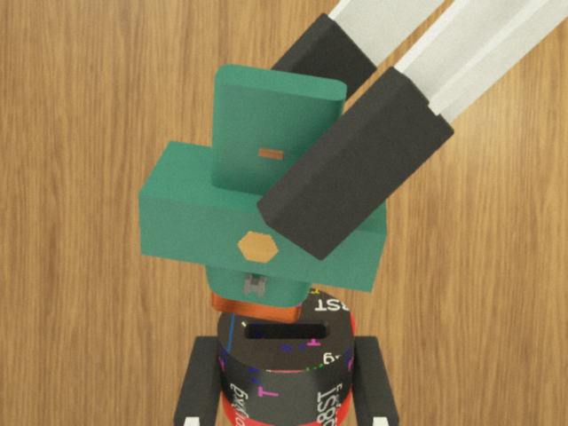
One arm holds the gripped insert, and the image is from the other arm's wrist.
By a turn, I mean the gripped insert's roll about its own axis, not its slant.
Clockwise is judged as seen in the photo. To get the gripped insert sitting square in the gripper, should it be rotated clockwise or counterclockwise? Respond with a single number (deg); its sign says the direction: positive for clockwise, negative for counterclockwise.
-26

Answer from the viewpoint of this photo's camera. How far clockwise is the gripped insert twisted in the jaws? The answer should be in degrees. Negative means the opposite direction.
26

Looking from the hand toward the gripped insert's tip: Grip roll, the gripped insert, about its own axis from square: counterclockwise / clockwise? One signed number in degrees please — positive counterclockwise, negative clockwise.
-26
